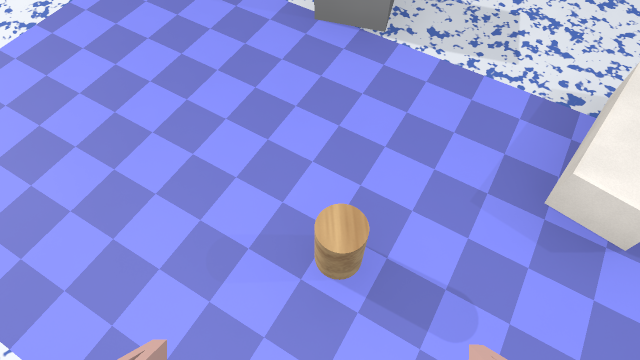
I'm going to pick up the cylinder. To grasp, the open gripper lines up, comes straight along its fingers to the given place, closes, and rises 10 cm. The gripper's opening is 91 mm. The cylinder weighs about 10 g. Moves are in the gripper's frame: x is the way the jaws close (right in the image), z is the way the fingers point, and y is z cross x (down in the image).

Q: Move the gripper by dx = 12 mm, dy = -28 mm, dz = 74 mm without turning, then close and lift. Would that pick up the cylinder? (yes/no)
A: yes

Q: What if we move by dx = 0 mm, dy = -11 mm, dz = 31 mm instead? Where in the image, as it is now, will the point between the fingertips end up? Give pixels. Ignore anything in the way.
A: (318, 289)
